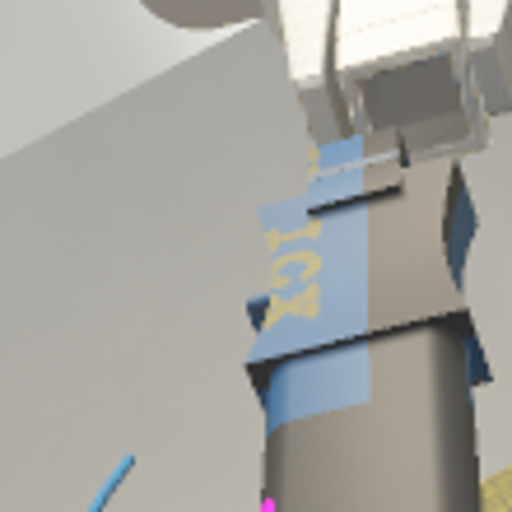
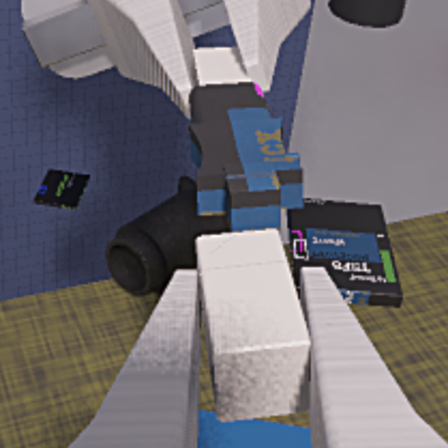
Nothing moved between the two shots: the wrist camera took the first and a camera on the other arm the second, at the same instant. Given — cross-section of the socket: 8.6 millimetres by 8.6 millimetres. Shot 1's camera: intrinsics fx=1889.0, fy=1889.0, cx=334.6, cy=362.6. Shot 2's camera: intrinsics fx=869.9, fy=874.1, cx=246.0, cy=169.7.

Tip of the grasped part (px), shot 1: [367, 173]
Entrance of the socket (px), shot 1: [414, 110]
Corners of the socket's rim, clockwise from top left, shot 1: [356, 81], [447, 55], [471, 138], [383, 162]
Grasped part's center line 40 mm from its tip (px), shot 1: [369, 473]
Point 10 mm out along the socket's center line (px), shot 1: [416, 158]
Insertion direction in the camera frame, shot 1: [0.01, -0.53, 0.85]
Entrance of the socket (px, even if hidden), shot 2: [238, 264]
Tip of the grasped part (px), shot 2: [255, 212]
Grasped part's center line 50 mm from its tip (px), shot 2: [225, 97]
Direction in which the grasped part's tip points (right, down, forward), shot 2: [0.11, 0.43, -0.89]
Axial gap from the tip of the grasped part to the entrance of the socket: 12 mm
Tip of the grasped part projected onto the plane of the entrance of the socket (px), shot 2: [267, 257]
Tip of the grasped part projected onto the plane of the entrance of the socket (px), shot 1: [367, 115]

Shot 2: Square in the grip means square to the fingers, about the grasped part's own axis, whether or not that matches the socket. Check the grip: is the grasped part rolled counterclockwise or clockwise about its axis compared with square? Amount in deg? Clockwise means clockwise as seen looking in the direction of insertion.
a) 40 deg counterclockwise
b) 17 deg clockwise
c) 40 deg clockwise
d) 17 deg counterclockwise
d

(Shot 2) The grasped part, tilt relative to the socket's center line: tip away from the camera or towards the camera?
Towards

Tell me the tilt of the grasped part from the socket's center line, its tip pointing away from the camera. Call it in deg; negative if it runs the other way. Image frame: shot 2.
-5
